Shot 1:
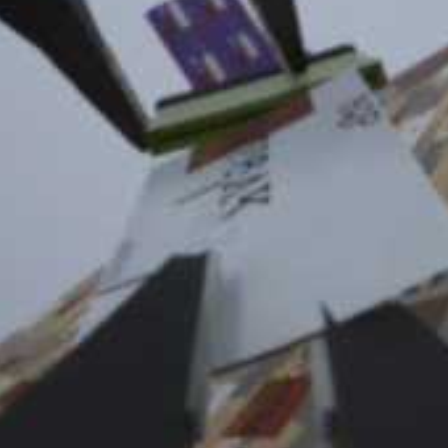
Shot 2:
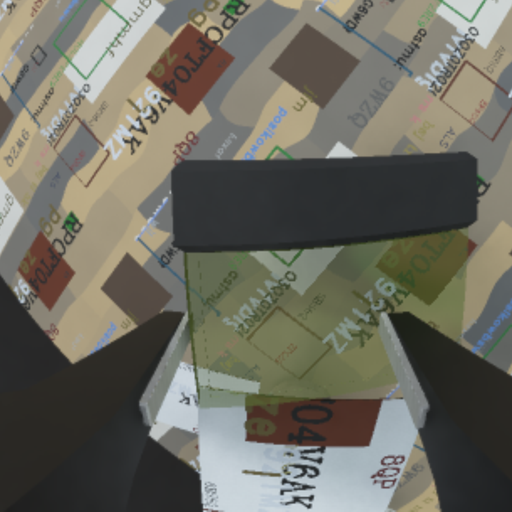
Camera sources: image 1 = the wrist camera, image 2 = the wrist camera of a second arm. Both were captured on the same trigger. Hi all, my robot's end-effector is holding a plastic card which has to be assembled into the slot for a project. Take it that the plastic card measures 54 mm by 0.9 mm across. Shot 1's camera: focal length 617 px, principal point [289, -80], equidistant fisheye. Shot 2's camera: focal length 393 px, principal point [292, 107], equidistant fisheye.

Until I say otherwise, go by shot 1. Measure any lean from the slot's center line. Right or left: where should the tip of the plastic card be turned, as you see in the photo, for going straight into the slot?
left

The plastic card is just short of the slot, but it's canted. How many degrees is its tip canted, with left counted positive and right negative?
-3°

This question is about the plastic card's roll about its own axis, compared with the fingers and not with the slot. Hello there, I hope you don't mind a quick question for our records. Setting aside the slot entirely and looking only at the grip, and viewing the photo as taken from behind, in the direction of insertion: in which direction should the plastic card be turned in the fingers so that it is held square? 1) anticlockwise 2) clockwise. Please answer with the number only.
2

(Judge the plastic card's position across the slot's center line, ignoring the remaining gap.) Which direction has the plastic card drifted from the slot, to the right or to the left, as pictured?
It has drifted to the left.

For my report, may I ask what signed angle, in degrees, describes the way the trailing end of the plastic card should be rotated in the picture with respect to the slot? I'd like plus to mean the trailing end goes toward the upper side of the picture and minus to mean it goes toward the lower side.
+8°

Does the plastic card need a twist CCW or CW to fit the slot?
It needs a 12° twist CW.

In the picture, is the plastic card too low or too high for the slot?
It's too low in the picture.

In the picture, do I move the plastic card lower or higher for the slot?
Move it higher in the picture.
